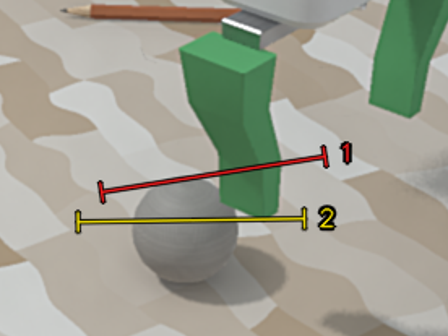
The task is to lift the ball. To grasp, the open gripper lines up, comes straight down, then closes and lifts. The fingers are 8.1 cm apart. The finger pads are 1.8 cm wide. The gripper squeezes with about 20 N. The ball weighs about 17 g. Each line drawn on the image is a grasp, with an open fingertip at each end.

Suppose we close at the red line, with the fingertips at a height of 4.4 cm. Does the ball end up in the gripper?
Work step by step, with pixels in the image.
Open fingertips: [101, 192] and [324, 156]
Way in: clear.
Between the pads: nothing. They close 0.6 cm short of it.
Answer: No.
